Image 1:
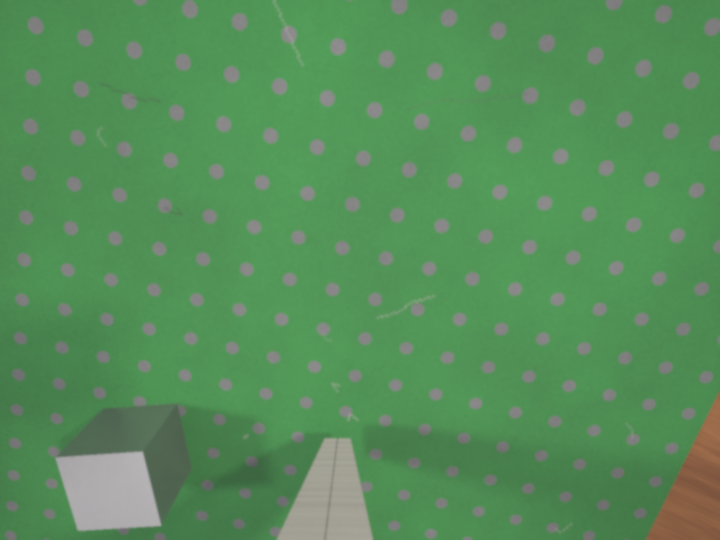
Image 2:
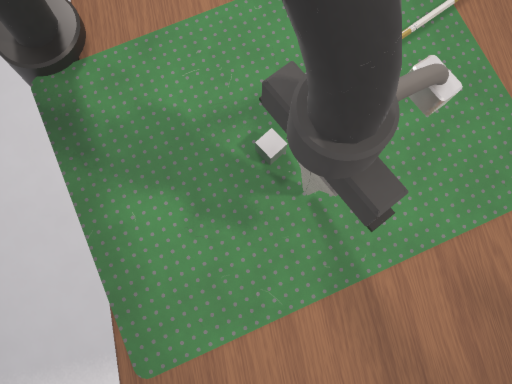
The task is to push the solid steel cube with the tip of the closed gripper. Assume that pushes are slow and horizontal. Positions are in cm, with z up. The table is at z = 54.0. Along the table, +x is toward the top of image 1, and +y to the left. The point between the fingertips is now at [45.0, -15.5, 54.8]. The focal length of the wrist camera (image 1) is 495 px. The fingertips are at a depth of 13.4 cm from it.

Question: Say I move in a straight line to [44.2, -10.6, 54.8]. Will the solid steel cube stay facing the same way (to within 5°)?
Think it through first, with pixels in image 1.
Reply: The push goes from [338, 451] to [165, 473].
In image 1, it goes mostly left.
The center of mass is at [130, 463]. Projected to the push's height, it's at [134, 457].
The push's line passes below the center of mass.
Pushing left, below the center of mass, turns it clockwise.
Answer: No.

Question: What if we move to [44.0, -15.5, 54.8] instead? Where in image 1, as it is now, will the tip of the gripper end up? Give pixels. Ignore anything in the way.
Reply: [338, 482]

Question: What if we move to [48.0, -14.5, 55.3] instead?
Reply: [298, 358]

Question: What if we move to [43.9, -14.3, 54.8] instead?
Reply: [298, 485]
